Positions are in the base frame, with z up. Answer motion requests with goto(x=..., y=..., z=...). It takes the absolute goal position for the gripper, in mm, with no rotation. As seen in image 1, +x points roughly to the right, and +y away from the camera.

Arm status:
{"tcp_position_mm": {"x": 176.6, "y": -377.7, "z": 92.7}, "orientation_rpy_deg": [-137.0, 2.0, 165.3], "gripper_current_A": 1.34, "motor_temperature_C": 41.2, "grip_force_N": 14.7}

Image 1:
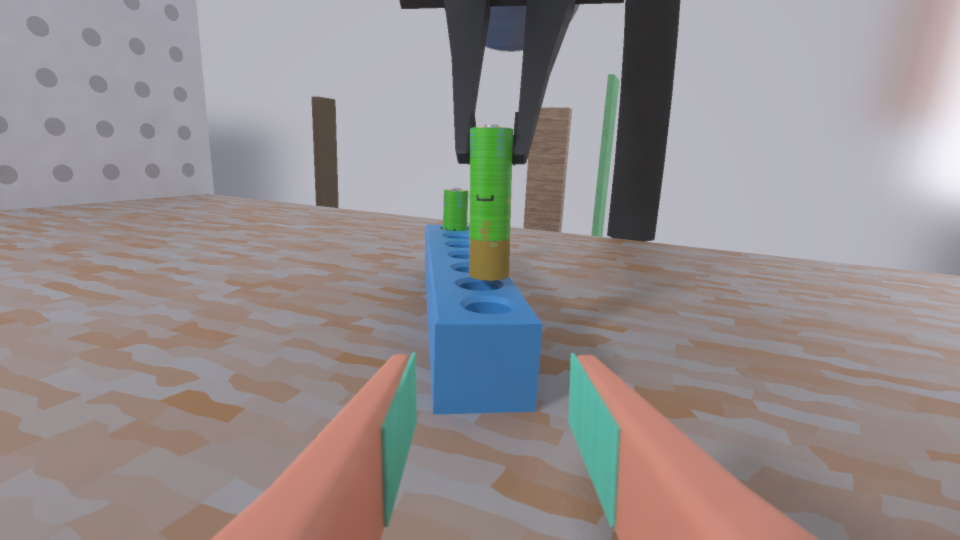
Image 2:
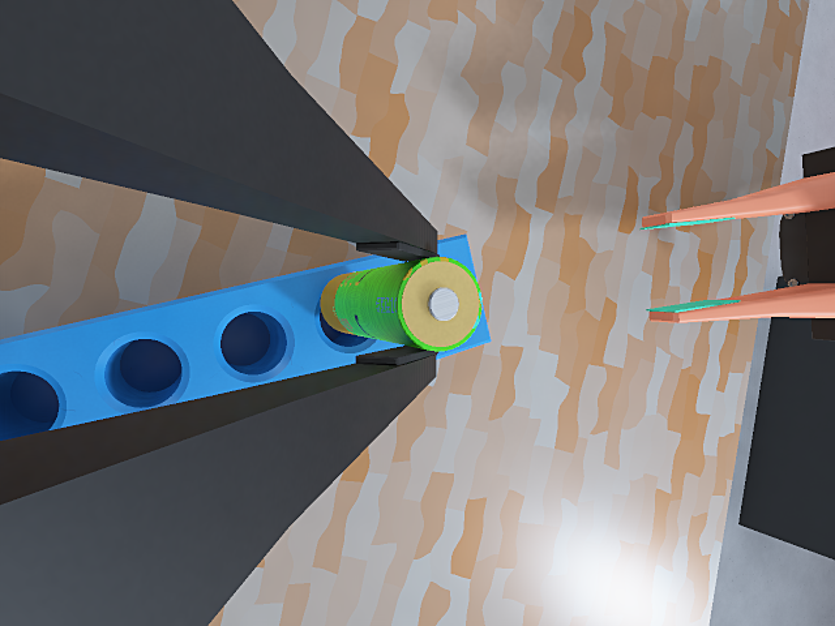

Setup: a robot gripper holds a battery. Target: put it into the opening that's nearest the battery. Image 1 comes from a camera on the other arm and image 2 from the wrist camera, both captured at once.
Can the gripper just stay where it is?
goto(x=176.6, y=-377.7, z=92.7)
